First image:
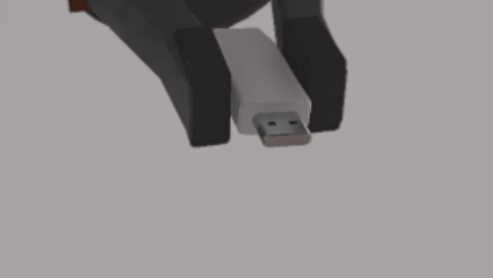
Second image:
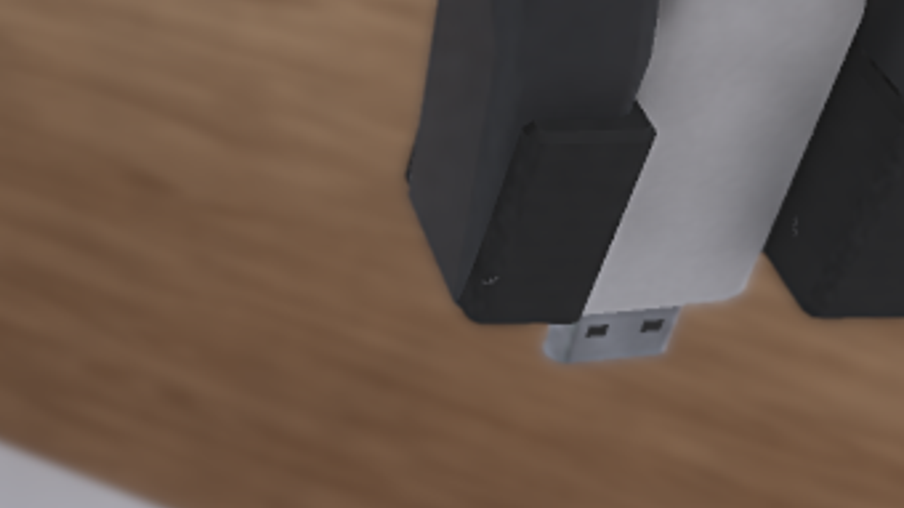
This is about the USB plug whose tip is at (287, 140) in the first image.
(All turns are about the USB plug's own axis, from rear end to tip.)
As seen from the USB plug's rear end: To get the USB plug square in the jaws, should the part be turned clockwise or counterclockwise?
Clockwise

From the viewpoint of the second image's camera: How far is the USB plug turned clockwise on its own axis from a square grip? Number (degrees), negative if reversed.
-5

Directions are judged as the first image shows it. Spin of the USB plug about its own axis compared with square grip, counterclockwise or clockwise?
Clockwise

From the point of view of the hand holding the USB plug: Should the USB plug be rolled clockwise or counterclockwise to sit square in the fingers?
Clockwise

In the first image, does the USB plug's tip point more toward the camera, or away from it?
Toward
